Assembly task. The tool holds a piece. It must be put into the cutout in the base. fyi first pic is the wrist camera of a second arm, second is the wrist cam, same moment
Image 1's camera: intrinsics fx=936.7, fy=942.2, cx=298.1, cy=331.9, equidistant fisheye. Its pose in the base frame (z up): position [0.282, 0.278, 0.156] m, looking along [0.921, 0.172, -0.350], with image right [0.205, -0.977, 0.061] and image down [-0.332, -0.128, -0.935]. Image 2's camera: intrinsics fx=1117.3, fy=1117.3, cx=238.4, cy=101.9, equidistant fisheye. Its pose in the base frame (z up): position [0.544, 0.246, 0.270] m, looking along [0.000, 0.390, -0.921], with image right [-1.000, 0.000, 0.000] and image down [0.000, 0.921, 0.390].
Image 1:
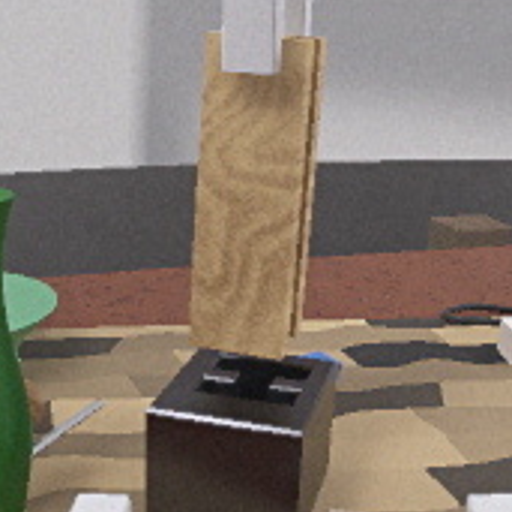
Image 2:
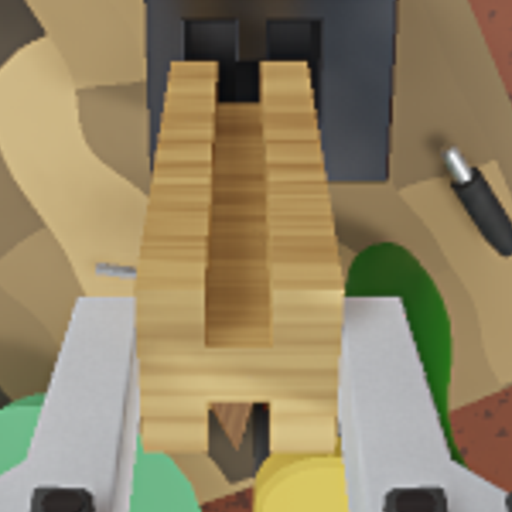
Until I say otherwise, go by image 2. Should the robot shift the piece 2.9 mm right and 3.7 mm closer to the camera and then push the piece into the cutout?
Yes. It's already straight, so go ahead.
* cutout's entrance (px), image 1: [254, 378]
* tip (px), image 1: [246, 336]
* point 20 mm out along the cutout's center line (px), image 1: [257, 317]
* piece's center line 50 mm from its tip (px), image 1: [258, 175]
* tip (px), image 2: [239, 124]
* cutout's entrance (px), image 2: [252, 86]
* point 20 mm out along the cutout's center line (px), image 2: [253, 123]
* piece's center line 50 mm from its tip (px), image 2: [239, 236]
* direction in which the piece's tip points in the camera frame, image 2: [0.00, -0.37, 0.93]
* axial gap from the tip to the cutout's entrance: 12.3 mm
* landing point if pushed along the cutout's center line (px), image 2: [239, 102]
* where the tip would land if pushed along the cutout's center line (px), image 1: [245, 373]
